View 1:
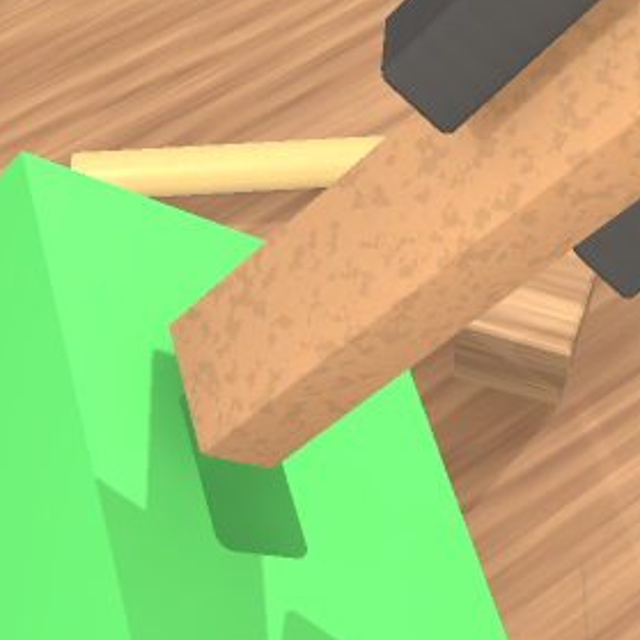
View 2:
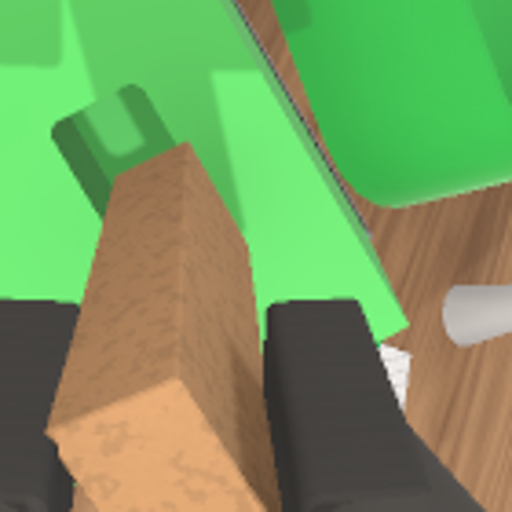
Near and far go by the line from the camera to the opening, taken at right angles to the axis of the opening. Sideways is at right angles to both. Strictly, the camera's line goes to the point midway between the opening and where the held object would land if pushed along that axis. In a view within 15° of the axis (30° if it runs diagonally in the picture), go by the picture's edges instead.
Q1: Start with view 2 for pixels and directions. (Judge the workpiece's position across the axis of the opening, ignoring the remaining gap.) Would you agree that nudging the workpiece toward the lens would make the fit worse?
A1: No
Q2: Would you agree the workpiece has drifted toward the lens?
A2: No
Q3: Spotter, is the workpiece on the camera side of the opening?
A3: No
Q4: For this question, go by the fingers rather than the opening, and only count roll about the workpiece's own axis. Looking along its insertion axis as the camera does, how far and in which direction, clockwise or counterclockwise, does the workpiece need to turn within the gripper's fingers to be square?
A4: It needs to turn 28° clockwise in the fingers.
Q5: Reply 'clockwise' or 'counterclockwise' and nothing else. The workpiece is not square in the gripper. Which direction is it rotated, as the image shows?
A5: counterclockwise
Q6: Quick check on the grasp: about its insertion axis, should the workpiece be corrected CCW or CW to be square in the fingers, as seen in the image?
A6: CW
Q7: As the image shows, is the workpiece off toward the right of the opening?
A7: Yes
